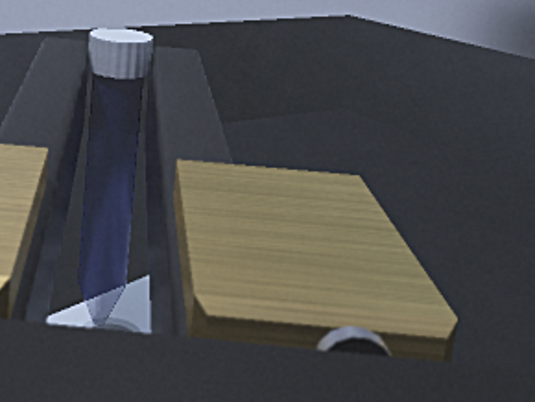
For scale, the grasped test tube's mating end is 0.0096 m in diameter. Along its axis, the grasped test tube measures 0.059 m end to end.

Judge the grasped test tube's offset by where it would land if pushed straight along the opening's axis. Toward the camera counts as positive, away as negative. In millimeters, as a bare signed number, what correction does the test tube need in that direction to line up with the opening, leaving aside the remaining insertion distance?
1.6
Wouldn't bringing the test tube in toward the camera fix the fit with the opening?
Yes
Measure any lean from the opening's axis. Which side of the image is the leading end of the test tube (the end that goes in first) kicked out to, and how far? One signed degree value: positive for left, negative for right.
2°
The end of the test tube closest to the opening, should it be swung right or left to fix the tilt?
It should be swung right.
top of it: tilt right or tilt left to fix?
left
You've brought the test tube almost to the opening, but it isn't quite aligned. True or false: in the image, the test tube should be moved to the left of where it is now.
False
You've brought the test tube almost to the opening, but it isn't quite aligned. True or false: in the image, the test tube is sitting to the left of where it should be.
True
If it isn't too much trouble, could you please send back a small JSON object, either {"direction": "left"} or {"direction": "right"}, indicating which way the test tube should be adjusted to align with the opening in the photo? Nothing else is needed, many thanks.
{"direction": "right"}
